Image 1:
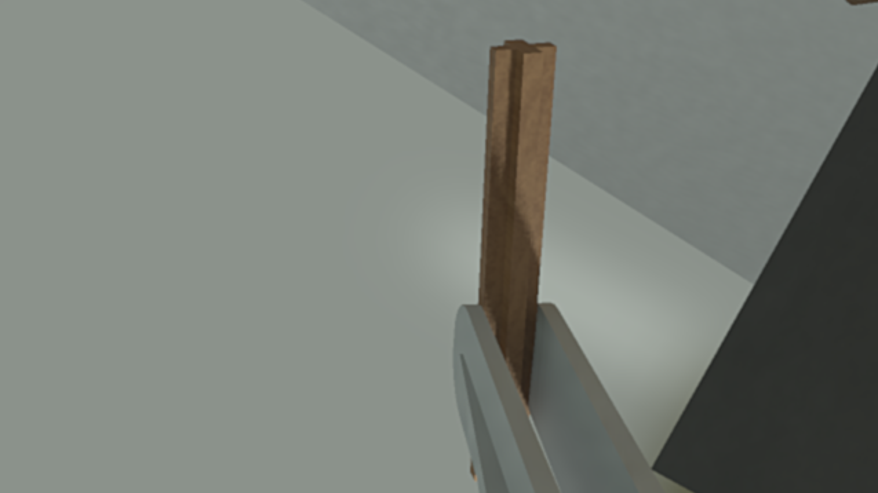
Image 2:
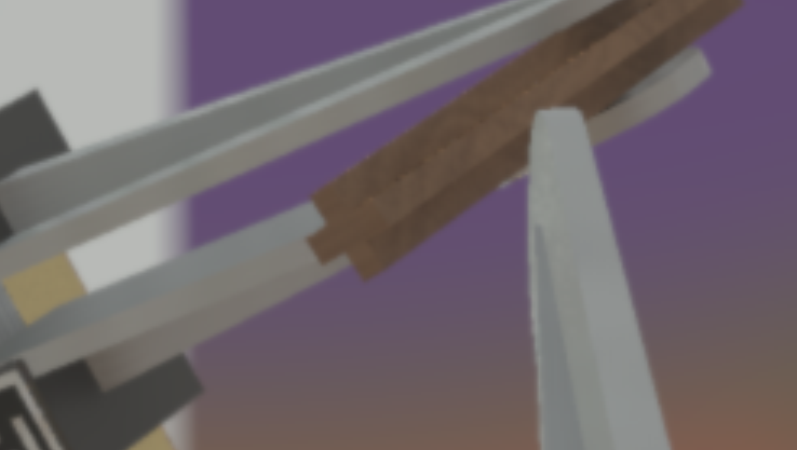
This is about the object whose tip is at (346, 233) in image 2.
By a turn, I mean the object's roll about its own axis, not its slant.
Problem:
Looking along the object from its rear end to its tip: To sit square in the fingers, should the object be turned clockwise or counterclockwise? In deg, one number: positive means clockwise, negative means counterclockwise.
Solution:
-6
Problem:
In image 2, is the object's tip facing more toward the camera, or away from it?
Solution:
Toward
